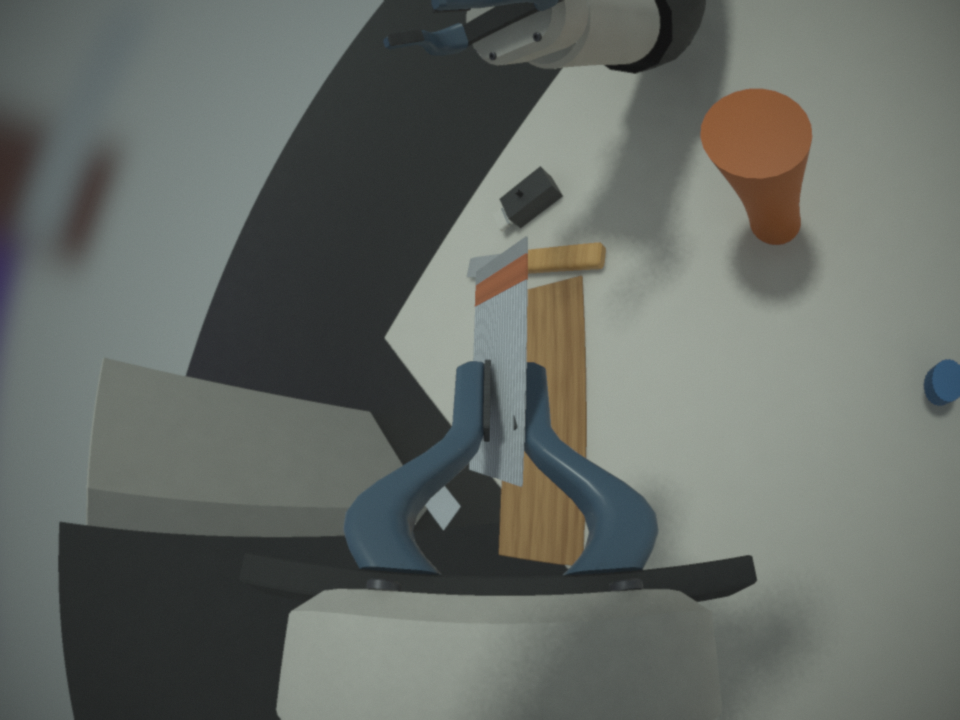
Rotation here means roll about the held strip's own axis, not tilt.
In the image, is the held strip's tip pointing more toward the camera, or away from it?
Away
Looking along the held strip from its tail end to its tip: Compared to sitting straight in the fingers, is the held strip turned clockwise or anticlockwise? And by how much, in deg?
24° clockwise
